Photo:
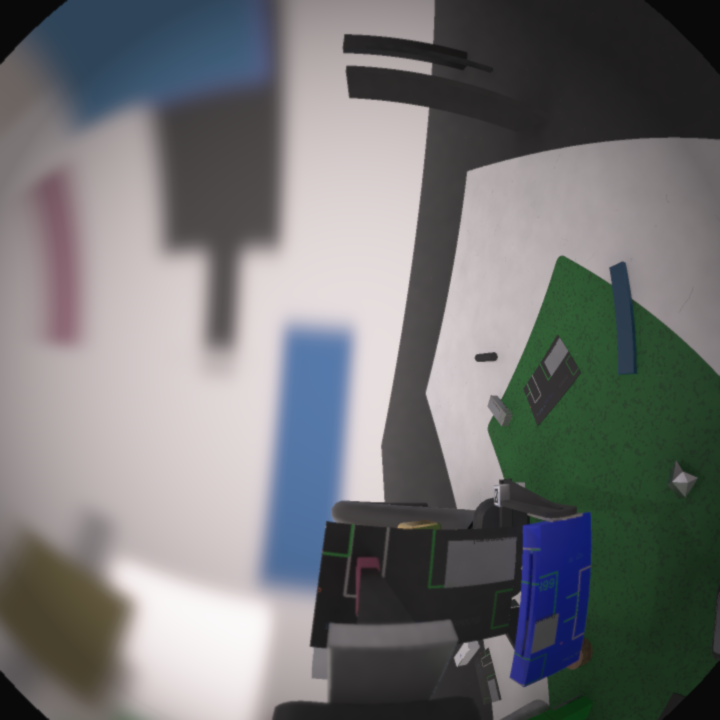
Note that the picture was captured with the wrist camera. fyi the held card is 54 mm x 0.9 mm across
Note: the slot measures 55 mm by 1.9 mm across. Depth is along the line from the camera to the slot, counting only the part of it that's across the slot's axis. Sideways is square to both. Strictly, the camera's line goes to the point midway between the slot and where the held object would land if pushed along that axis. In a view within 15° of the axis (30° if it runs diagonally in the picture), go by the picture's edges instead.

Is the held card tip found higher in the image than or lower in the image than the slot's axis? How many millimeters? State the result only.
higher, 15.2 mm
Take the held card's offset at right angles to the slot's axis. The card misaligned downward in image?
No
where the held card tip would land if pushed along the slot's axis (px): (525, 578)
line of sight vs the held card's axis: 52°
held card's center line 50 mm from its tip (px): (410, 592)
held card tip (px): (513, 581)
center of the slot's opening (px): (528, 608)
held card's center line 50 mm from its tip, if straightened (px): (408, 599)
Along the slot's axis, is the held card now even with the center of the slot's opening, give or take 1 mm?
no
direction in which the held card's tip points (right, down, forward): [0.98, 0.17, 0.07]
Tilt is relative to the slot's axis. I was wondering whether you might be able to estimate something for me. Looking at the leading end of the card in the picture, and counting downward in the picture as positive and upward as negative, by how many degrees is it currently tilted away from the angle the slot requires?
+3°
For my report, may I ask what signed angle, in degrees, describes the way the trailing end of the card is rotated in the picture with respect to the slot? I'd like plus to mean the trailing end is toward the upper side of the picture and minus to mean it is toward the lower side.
+3°
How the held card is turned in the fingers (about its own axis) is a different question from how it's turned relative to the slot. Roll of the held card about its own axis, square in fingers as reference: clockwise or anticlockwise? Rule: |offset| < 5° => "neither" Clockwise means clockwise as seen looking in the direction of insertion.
anticlockwise
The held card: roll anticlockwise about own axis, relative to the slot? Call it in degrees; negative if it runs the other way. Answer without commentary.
+2
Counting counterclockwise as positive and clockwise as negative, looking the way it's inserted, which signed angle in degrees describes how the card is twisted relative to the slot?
2°
